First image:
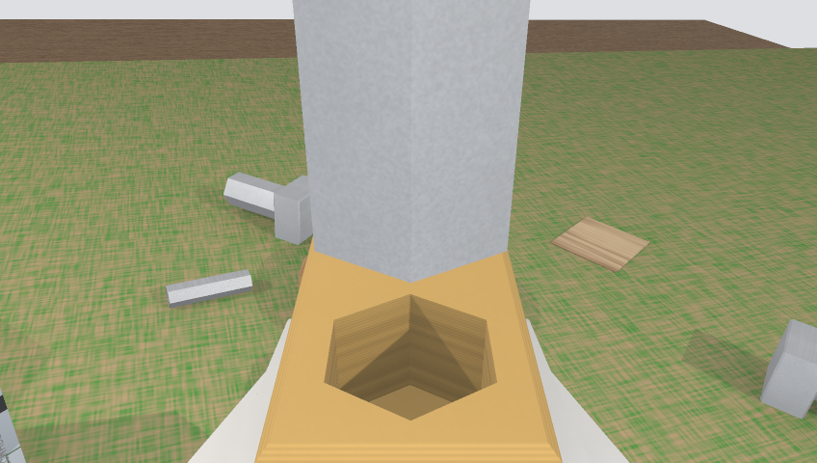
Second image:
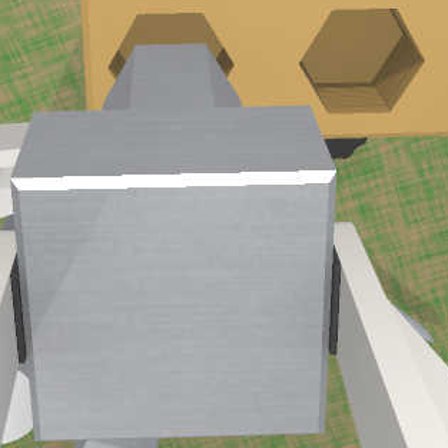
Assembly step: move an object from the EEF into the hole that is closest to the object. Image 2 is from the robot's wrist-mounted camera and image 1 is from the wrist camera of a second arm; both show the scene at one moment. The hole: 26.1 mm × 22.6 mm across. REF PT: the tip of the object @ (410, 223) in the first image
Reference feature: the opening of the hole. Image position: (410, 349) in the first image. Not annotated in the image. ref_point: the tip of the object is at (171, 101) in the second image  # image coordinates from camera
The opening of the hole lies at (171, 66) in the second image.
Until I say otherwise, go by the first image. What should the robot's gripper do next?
It's lined up and straight, so slide it straight in.
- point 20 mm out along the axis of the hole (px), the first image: (410, 224)
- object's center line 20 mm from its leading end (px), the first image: (411, 61)
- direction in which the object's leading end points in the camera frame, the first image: [0.00, 0.86, 0.50]
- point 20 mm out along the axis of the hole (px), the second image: (171, 101)
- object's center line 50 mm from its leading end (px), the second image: (175, 231)
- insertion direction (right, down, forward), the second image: [-0.02, -0.36, 0.93]
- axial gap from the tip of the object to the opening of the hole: 2.00 cm
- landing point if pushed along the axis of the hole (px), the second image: (171, 66)
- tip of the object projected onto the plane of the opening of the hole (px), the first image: (410, 349)

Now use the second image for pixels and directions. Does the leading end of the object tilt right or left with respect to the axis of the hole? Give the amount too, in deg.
0.0°

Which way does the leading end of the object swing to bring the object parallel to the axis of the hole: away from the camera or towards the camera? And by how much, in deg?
0.0°
